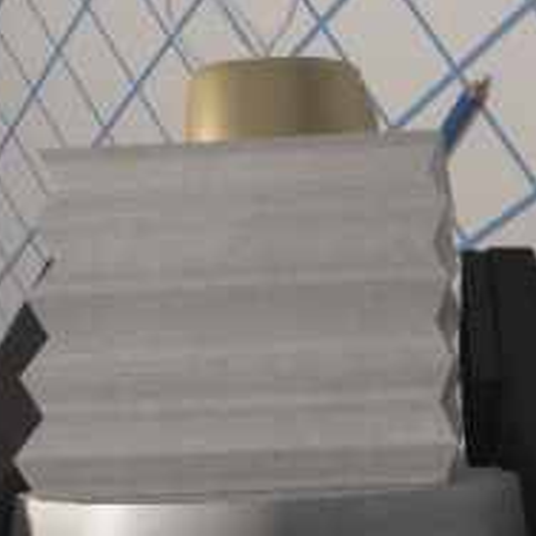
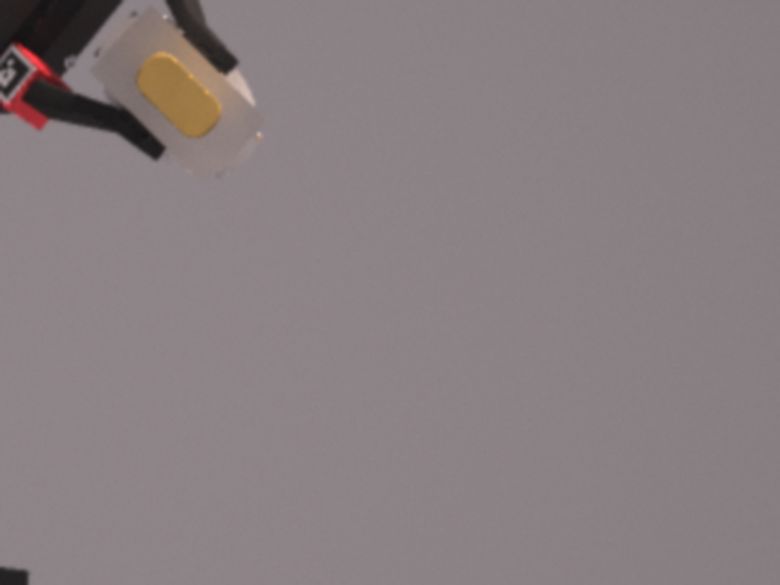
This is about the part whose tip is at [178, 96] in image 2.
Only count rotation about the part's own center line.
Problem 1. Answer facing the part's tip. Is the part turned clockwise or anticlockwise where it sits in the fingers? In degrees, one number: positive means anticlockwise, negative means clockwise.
-4
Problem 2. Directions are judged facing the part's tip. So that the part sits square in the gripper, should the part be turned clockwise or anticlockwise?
anticlockwise
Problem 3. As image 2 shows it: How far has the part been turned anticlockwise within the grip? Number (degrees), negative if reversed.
-4
